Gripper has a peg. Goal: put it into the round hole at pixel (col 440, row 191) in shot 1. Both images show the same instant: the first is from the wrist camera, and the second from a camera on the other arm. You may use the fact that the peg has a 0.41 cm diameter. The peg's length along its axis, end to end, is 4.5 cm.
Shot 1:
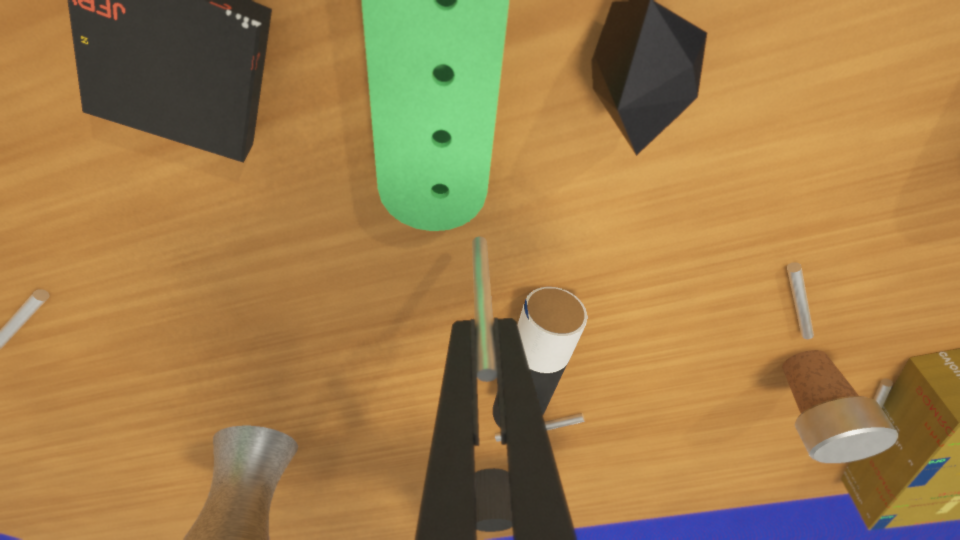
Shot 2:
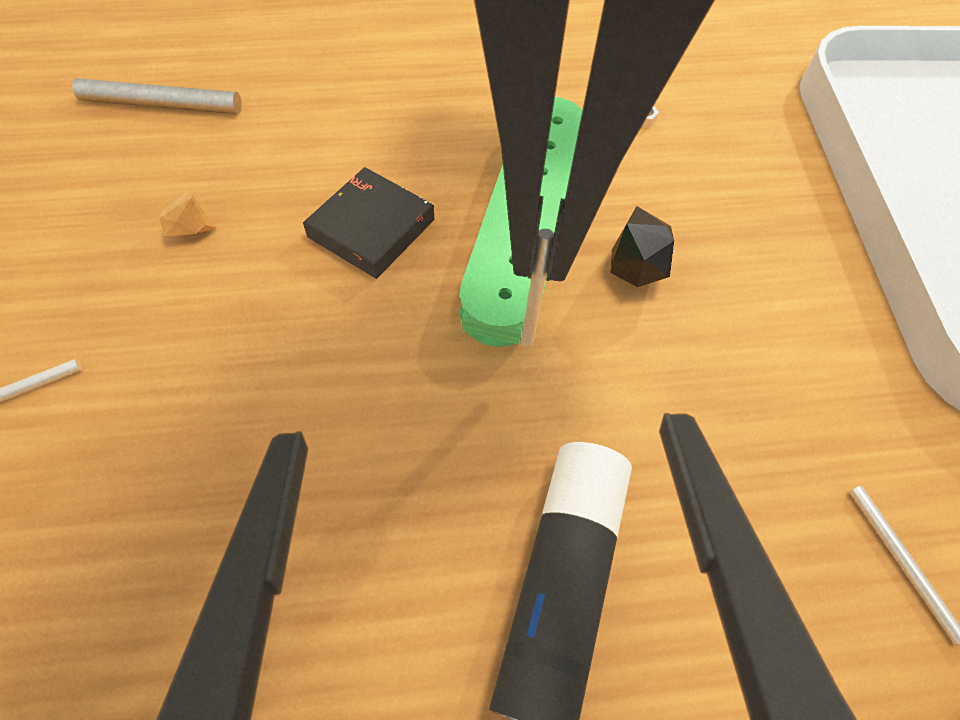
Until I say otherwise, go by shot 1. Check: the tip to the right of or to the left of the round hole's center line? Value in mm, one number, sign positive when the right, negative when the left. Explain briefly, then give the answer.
Tip at [479, 242], round hole at [440, 191]
Gap along the axis ≈ 0.4 mm
Pushed straight in, it lands at [479, 241]
Its miss has a component of 38.7 px to the right
Scale that way ≈ 3.89 px/mm
Offset = 38.7 / 3.89 = 9.9 mm
Answer: 9.9

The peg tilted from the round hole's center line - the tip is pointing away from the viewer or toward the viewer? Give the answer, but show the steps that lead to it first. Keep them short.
Tip at [479, 242]
30 mm back along its center line: [484, 322]
If it were straight, that would be at [483, 332]
The difference has a component of 10.0 px toward the viewer
At about 2.7 px/mm, that's 10.0 / 2.7 = 3.7 mm
Its tail end leans asin(3.7 / 30) = 7° that way, so its tip points away from the viewer
Answer: away

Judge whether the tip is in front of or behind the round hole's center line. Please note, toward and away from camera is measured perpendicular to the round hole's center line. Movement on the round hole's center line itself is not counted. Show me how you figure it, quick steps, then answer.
Shot 1: tip at [479, 242], round hole at [440, 191]
Shot 2: tip at [527, 341], round hole at [505, 293]
Let g be the gap along the axis, d the offset away from shot 1's camera, and s the offset to the right in shot 1
s ≈ 10.0 mm
In shot 1 it looks 13.2 mm out along the axis: 0.6 g + 0.8 d - 0.05 s = 13.2
In shot 2 it looks -14.2 mm out along the axis: 0.58 g - 0.81 d - 0.08 s = -14.2
Solving: g = 0.4 mm, d = 16.8 mm
Answer: behind

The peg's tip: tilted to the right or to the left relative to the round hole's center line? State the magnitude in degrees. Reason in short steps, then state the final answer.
Tip at [479, 242]
30 mm back along its center line: [484, 322]
If it were straight, that would be at [483, 332]
The difference has a component of 0.1 px to the left
At about 4.44 px/mm, that's 0.1 / 4.44 = 0.0 mm
Its tail end leans asin(0.0 / 30) = 0° that way
Answer: 0°

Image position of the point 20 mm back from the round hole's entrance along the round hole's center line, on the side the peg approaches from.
[437, 247]

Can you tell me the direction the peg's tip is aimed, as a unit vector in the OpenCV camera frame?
[-0.04, -0.63, 0.78]

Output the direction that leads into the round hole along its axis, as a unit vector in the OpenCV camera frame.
[-0.04, -0.72, 0.69]

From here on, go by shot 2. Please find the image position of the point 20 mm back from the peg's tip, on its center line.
[534, 298]

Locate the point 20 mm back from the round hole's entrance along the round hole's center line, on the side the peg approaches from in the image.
[509, 254]

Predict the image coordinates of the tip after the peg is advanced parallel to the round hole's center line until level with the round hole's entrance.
[526, 342]
